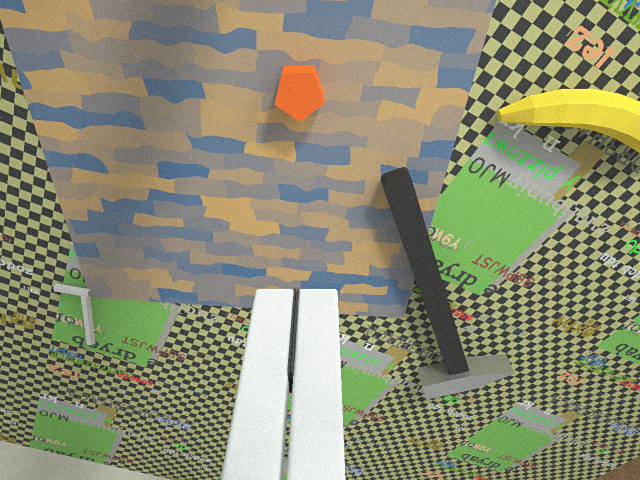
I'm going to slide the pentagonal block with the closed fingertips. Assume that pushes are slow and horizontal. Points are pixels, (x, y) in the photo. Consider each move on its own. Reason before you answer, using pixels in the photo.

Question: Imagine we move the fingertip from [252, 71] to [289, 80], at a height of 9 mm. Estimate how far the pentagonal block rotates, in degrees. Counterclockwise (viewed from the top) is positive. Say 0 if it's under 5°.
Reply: Center of mass: [299, 91]
Looking along the push, its line passes 5 mm left of the center of mass.
Pushing on the left turns it clockwise.
Answer: -30

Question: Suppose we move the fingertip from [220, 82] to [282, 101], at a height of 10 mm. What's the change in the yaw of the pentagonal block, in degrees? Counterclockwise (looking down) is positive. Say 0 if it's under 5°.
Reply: Center of mass: [299, 91]
Looking along the push, its line passes 10 mm right of the center of mass.
Pushing on the right turns it counterclockwise.
Answer: 33

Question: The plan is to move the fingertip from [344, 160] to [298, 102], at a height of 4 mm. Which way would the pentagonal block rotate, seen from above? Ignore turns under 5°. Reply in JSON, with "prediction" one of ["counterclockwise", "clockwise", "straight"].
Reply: Center of mass: [299, 91]
Looking along the push, its line passes 7 mm left of the center of mass.
Pushing on the left turns it clockwise.
Answer: {"prediction": "clockwise"}

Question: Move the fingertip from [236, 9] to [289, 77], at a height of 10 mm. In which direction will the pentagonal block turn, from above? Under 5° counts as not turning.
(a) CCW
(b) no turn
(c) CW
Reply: Center of mass: [299, 91]
The line of the push goes through the center of mass.
That leaves almost no lever to turn it.
Answer: b

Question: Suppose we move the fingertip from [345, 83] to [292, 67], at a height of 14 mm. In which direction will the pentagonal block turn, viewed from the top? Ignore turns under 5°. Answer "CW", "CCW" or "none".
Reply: Center of mass: [299, 91]
Looking along the push, its line passes 15 mm right of the center of mass.
Pushing on the right turns it counterclockwise.
Answer: CCW

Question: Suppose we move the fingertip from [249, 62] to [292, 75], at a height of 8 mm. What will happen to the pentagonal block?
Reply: Center of mass: [299, 91]
Looking along the push, its line passes 8 mm left of the center of mass.
Pushing on the left turns it clockwise.
Answer: It slides, and turns clockwise by about 45° (seen from above).

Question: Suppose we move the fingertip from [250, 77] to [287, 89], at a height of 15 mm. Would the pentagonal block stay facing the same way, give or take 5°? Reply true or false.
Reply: Center of mass: [299, 91]
The line of the push goes through the center of mass.
That leaves almost no lever to turn it.
Answer: true

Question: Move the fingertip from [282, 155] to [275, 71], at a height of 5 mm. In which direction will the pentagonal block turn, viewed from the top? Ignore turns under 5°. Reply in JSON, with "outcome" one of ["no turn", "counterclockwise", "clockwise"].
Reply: Center of mass: [299, 91]
Looking along the push, its line passes 16 mm left of the center of mass.
Pushing on the left turns it clockwise.
Answer: {"outcome": "clockwise"}
